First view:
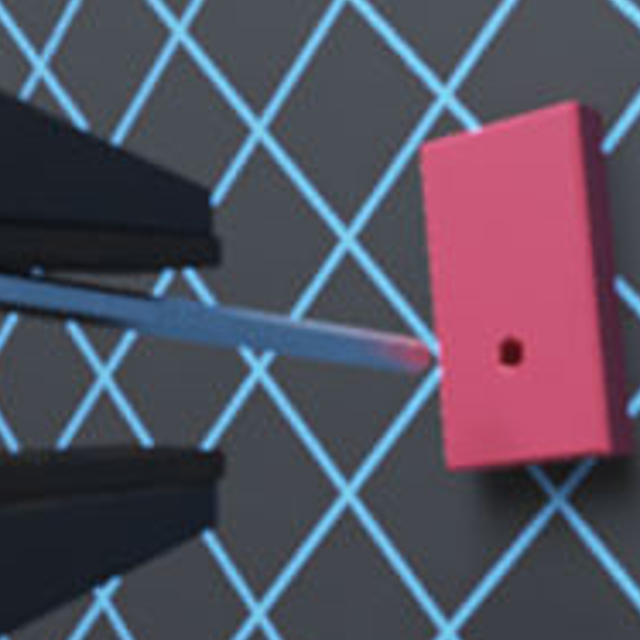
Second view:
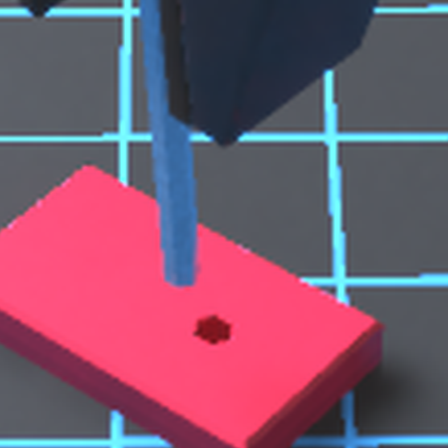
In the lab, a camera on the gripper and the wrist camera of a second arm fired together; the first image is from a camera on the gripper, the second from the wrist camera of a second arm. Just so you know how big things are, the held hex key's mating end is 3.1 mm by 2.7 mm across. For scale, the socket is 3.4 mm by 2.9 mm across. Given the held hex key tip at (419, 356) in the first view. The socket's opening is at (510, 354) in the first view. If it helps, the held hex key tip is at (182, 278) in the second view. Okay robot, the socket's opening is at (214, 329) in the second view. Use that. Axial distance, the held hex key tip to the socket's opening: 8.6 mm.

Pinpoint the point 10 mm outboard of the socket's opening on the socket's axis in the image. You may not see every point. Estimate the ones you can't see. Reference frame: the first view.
(443, 350)
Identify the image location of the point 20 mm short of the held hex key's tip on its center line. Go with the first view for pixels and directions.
(257, 331)
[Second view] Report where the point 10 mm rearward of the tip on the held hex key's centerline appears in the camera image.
(174, 179)
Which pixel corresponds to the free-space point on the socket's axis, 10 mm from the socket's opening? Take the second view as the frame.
(215, 239)
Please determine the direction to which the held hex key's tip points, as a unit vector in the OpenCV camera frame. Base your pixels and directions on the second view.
[0.06, 0.68, 0.73]
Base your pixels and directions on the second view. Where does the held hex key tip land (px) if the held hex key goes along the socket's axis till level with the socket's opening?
(183, 355)
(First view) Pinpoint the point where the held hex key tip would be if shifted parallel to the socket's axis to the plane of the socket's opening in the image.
(476, 359)
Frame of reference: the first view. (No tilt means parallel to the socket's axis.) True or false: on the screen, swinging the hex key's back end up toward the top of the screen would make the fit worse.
True
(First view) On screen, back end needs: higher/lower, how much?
Lower, 4°
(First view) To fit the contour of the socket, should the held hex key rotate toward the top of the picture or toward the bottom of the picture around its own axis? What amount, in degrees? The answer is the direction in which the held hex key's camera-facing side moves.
Can't tell exactly from this view: somewhere between 19 deg up and 11 deg down. I'd look again from closer, or from another side.
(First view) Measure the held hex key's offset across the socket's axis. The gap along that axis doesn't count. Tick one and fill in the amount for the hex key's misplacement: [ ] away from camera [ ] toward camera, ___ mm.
Away from camera, 4 mm
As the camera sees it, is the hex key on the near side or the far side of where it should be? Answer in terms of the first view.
the far side
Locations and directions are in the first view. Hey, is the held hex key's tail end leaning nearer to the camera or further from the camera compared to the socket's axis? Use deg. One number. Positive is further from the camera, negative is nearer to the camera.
+1
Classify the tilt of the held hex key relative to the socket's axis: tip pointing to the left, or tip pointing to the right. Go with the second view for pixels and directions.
Right
